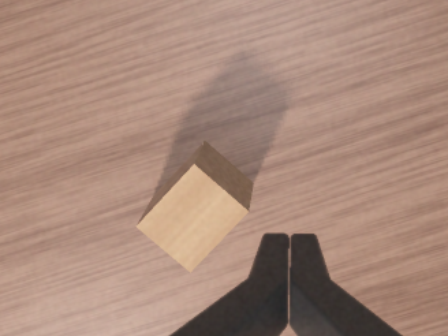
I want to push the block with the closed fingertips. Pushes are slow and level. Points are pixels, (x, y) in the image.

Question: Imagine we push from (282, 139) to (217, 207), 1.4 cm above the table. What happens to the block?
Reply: It slides, and turns clockwise by about 20° (seen from above).
